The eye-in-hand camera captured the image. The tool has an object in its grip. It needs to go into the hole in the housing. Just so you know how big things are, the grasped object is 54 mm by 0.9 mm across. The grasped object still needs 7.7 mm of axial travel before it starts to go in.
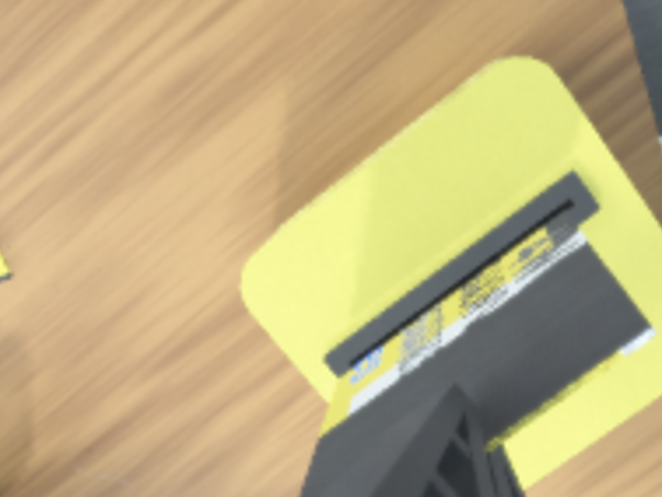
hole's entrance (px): [459, 285]
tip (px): [450, 297]
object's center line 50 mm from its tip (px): [451, 376]
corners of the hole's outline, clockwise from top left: [350, 361], [567, 199], [572, 207], [355, 367]
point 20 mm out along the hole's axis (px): [460, 309]
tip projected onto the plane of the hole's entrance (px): [450, 289]
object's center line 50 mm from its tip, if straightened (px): [451, 376]
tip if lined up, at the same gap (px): [459, 294]
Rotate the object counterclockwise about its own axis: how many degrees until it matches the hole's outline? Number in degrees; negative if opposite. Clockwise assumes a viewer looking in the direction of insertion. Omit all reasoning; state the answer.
0
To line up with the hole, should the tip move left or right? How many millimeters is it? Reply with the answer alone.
right, 1.7 mm
